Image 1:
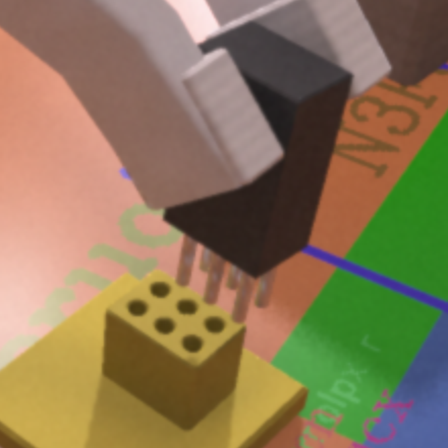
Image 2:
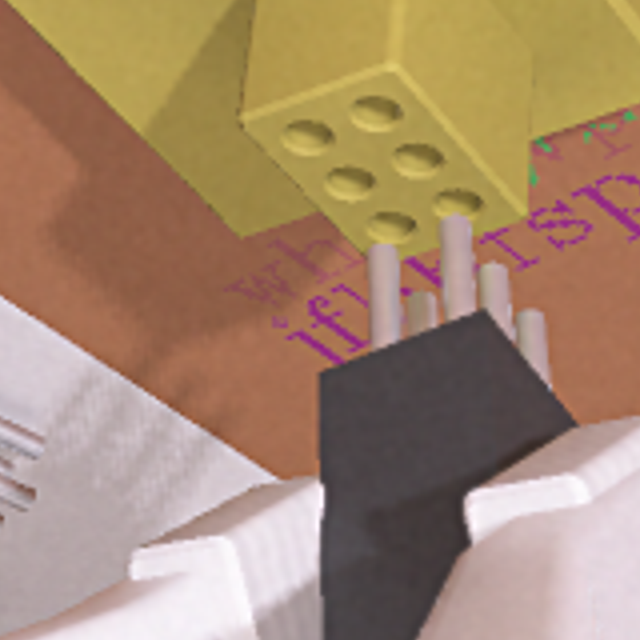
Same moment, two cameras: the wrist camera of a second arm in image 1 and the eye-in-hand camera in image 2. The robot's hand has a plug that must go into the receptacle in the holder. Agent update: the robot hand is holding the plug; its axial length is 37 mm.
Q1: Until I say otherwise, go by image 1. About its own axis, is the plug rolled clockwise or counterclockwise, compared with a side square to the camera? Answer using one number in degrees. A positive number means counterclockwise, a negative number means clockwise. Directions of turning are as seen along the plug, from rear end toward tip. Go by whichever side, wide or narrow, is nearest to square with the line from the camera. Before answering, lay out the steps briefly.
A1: Across its tip, its midline runs from (190,272) to (253,314)
Square to the camera, that would run from (180,284) to (262,301)
So it's rolled about 32° clockwise
=> -32
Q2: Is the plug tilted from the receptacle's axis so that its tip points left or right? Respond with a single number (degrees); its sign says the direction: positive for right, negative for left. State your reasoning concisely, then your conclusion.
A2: Tip at (221,293)
30 mm back along its center line: (263,106)
If it were straight, that would be at (248,120)
The difference has a component of 13.2 px right
At about 8.18 px/mm, that's 13.2 / 8.18 = 1.6 mm
Its rear end leans asin(1.6 / 30) = 3° that way, so its tip points left
=> -3
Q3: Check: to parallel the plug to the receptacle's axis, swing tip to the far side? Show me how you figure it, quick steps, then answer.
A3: If it were straight, the plug would be seen about 45° from end-on
It's seen about 52° from end-on
Its rear end leans 52 - 45 = 7° to the far side, so its tip points to the near side
=> Yes
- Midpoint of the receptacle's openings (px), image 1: (176,316)
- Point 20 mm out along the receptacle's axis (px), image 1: (188,211)
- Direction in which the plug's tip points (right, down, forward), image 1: [-0.11, 0.73, 0.67]
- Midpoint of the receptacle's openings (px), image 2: (383,172)
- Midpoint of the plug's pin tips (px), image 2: (456,287)
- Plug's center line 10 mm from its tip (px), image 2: (464,412)
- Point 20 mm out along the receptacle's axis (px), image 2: (360,435)
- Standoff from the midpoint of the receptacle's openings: 6.5 mm
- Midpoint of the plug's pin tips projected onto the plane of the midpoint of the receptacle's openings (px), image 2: (461,207)
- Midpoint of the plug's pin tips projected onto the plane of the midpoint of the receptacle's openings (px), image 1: (216,324)
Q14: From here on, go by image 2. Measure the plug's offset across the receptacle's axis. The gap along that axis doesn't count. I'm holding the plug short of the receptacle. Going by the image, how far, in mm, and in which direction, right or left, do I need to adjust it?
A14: 5.1 mm, left
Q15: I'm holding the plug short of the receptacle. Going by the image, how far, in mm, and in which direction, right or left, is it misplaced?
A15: 5.1 mm, right
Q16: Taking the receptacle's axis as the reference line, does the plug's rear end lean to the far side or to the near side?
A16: Near side
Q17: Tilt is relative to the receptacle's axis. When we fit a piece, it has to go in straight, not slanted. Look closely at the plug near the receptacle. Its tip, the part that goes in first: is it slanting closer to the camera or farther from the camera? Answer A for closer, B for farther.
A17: B
